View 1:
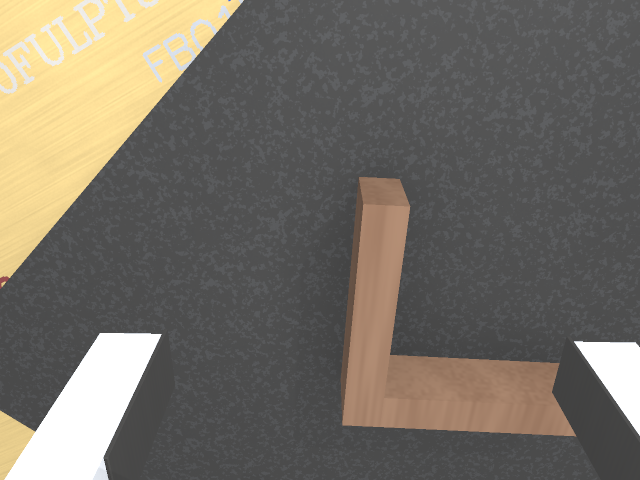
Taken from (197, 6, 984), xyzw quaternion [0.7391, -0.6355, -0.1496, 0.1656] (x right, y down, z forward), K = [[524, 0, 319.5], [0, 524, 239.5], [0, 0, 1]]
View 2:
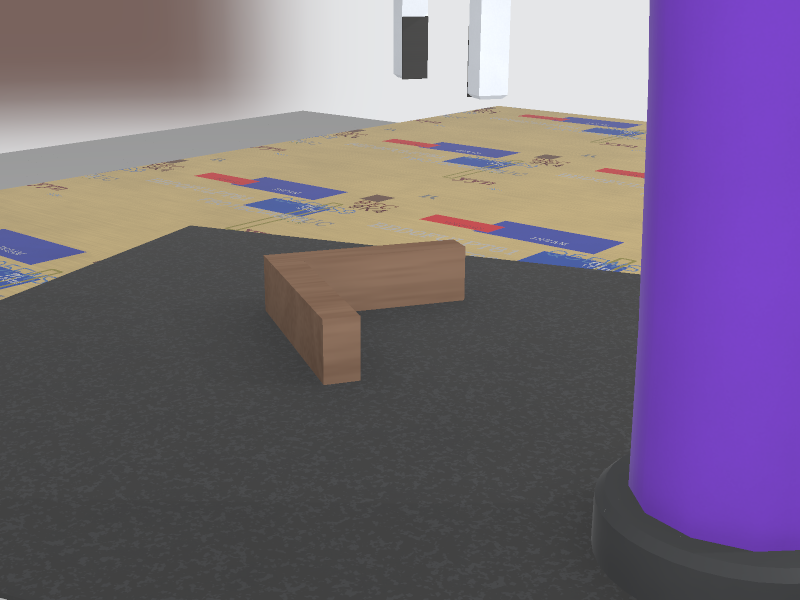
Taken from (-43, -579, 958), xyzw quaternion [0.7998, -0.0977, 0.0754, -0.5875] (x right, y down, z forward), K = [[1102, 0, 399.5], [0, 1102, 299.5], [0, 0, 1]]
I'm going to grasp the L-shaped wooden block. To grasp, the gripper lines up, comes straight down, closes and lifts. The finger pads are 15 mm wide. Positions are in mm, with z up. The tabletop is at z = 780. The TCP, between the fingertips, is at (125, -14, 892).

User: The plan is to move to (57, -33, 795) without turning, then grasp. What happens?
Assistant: It's held firmly, and lifts cleanly.

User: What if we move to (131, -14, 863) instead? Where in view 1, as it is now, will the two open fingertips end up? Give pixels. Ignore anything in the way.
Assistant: (201, 268) and (521, 274)

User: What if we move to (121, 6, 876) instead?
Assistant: (108, 316) and (450, 322)

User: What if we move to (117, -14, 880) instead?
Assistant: (184, 349) and (528, 356)

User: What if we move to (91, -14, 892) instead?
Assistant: (168, 465) and (511, 472)
